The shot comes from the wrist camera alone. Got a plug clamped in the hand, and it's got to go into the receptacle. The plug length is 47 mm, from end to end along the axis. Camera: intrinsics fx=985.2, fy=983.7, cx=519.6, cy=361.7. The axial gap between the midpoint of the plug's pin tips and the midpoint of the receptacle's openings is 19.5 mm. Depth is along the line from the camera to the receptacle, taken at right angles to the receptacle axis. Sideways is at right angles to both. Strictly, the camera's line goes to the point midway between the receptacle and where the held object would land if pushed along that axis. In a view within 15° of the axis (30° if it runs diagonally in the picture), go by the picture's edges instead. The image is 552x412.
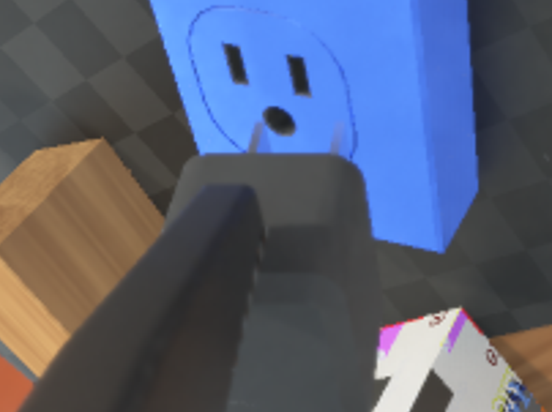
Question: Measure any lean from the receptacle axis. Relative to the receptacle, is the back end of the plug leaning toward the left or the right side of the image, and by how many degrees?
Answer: Toward the right side, 14.1 degrees

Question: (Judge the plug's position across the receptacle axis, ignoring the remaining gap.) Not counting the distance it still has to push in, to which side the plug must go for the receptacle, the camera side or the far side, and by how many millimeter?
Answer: To the far side, 13.6 mm.

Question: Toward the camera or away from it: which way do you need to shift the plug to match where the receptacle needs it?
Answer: Away

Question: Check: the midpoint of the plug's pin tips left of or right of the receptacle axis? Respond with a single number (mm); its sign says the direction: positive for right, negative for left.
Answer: 11.5

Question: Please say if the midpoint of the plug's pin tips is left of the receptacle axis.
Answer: No

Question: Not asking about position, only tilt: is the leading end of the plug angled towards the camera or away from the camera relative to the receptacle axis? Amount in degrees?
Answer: 11.7 deg away

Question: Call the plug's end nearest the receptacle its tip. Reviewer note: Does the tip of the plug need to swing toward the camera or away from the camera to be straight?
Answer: The tip needs to swing 11.7° toward the camera.

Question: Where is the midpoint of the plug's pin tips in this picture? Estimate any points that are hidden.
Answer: (308, 162)

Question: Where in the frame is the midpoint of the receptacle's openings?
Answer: (273, 95)

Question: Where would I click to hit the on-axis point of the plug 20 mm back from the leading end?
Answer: (290, 244)

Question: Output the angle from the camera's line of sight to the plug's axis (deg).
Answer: 39.6

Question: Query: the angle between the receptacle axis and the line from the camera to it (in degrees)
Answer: 46.6

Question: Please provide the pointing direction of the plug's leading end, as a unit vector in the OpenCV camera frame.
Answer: [0.00, -0.76, 0.65]

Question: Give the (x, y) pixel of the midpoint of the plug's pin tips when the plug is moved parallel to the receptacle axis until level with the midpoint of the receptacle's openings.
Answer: (357, 96)

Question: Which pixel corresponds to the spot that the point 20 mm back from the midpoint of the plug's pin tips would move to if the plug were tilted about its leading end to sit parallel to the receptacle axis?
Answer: (250, 240)

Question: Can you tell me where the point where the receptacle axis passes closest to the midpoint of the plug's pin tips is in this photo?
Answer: (219, 158)

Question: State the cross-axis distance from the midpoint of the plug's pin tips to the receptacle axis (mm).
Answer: 17.8
